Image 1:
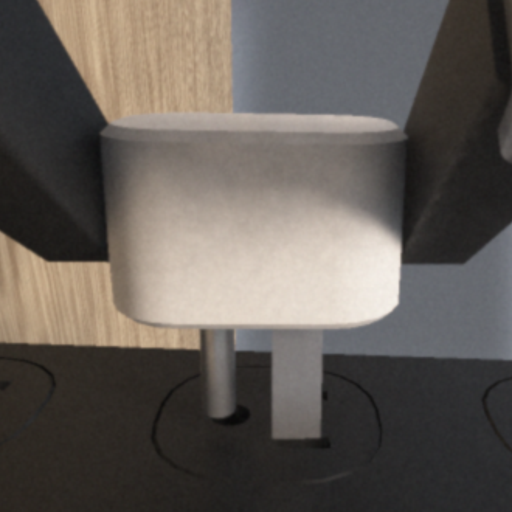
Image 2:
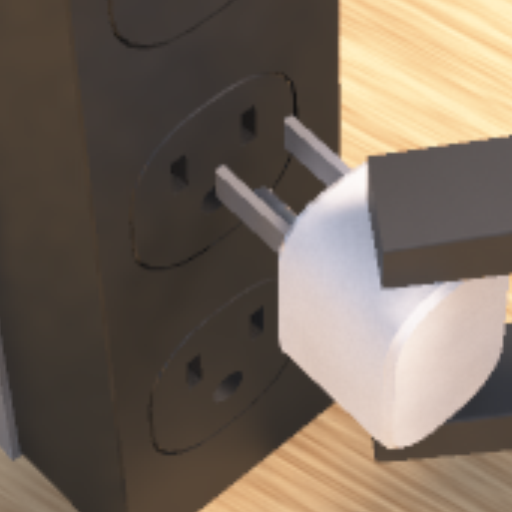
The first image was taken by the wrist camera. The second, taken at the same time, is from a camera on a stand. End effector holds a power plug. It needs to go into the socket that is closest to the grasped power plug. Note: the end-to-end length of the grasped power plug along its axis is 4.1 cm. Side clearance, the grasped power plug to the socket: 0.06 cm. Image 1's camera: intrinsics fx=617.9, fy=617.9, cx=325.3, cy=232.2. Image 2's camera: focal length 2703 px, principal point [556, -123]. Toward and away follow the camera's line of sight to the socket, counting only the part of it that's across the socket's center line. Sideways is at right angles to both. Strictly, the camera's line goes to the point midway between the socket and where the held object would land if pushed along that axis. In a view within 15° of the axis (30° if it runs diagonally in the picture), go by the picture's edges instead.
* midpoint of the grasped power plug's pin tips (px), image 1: [260, 411]
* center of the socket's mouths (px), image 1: [269, 415]
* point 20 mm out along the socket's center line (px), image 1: [273, 291]
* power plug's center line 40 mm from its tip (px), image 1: [258, 128]
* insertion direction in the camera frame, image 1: [-0.05, 0.96, 0.27]
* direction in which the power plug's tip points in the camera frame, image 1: [-0.02, 0.96, 0.27]
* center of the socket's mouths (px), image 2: [215, 172]
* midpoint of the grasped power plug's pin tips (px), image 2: [253, 174]
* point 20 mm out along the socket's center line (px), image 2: [309, 256]
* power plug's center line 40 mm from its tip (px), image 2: [446, 352]
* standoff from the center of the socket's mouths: 3 mm
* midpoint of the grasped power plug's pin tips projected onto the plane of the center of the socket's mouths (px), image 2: [237, 161]
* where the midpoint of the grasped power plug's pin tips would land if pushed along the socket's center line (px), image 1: [259, 431]
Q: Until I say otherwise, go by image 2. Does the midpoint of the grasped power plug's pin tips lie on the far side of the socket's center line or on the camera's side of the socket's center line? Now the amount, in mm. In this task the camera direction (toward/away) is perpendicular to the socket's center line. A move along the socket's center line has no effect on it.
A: far side, 3 mm
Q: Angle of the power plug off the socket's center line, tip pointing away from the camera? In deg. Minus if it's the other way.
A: -2
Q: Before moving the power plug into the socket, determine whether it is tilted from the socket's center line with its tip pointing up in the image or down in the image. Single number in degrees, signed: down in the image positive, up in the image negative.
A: -1
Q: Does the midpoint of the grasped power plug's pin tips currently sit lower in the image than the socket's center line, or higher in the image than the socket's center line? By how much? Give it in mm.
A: higher, 3 mm
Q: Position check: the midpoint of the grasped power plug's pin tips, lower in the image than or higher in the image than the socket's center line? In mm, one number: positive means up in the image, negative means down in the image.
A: 3
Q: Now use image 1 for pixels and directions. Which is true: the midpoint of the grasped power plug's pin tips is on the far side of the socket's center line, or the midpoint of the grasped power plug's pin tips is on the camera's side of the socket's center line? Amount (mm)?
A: camera's side, 4 mm
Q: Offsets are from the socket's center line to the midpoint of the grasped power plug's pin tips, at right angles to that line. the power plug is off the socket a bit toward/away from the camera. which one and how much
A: toward, 4 mm
